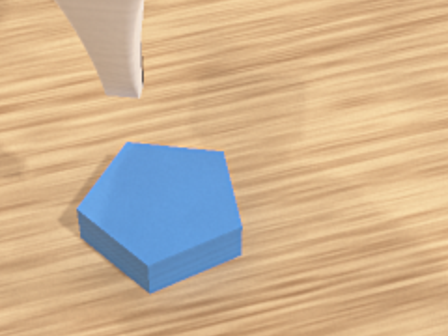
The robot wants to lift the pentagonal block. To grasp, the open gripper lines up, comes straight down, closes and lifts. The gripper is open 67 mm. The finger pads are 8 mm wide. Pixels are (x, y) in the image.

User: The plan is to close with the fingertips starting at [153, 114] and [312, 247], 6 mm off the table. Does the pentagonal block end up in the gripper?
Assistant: No.
